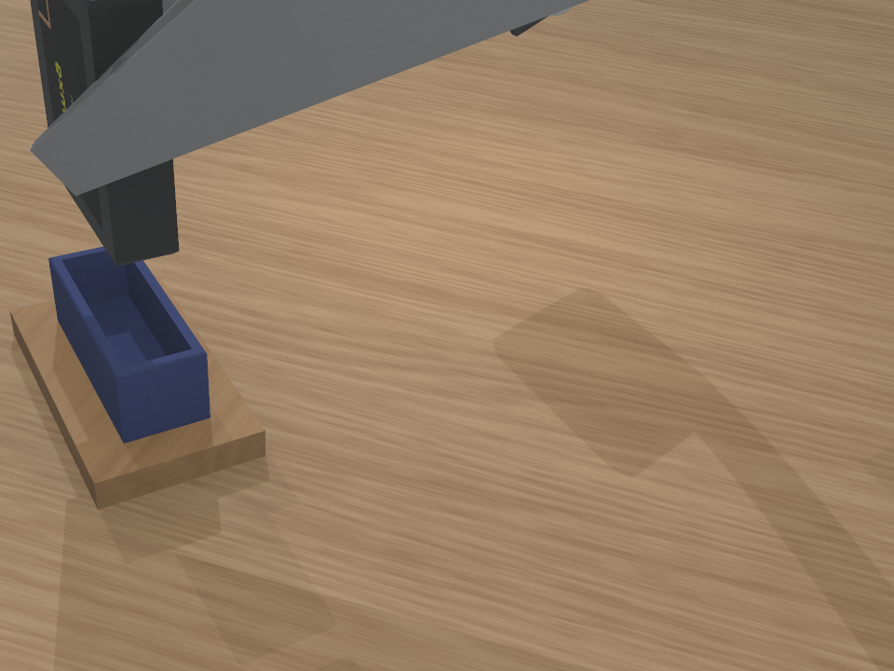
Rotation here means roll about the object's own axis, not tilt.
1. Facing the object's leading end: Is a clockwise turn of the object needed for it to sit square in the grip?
no
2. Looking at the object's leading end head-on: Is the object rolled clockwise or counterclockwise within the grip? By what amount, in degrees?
clockwise, 30 deg
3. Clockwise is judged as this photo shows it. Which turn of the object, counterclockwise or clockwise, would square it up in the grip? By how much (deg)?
clockwise, 30 deg
